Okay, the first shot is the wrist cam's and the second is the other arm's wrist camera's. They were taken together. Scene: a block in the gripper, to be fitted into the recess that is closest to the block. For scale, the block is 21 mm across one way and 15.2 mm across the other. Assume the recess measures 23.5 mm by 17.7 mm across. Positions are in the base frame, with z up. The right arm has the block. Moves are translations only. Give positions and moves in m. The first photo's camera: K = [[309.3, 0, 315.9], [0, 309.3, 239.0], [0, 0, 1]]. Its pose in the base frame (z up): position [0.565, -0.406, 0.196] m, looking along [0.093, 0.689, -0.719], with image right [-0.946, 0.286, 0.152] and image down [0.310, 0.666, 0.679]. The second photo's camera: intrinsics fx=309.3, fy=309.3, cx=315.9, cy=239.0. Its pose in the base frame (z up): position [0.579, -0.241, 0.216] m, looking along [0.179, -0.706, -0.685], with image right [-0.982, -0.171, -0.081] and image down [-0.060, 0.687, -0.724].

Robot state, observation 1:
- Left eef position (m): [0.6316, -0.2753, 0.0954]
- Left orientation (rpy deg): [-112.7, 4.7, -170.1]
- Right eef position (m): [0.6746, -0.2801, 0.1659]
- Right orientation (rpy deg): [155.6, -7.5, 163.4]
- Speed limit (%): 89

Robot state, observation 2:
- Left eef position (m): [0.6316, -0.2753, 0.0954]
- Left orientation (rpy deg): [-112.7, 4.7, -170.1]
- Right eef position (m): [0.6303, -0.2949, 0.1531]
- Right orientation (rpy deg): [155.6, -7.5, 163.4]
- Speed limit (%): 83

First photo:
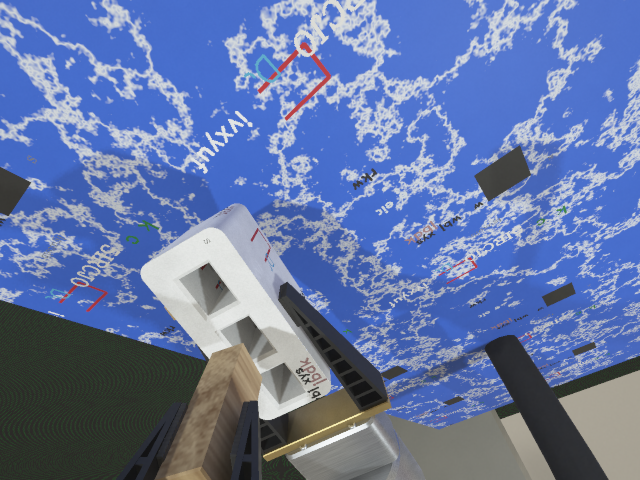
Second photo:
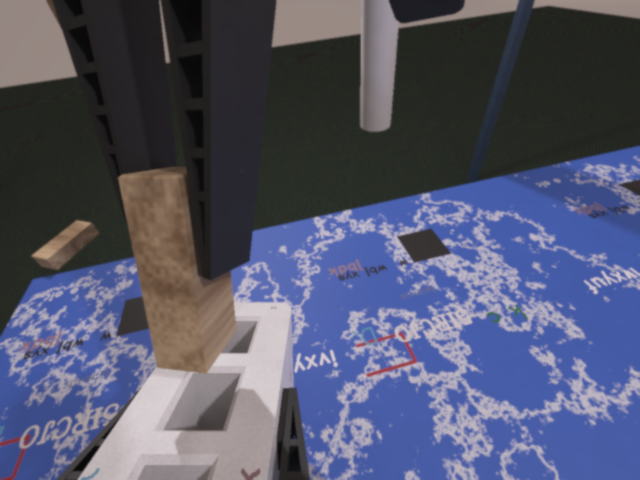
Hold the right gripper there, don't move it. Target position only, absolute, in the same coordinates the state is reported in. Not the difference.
[0.6303, -0.2949, 0.1531]
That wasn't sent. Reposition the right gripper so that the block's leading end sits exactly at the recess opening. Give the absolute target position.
[0.6302, -0.2866, 0.1379]
